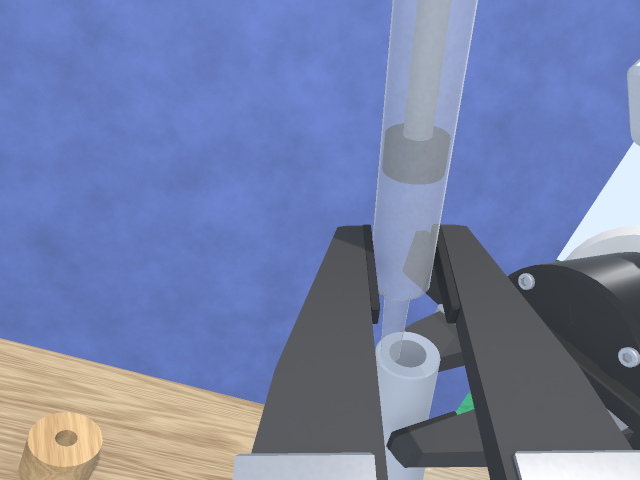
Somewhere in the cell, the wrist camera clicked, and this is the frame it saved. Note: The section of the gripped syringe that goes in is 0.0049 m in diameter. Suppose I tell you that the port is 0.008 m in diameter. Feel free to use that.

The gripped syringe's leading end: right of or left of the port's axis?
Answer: left
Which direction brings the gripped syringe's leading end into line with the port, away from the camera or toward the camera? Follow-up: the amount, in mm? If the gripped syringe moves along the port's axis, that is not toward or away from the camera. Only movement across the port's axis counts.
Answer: 4 mm away
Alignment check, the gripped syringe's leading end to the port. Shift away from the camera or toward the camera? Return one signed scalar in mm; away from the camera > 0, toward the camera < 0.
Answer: 4
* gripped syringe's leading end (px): (389, 354)
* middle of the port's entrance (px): (407, 353)
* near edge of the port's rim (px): (406, 366)
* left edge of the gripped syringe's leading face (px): (380, 353)
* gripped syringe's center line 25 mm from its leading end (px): (402, 258)
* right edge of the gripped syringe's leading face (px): (399, 356)
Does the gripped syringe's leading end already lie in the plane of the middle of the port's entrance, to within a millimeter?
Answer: no
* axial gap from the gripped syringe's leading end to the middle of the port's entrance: 3 mm
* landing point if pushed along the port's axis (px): (388, 363)
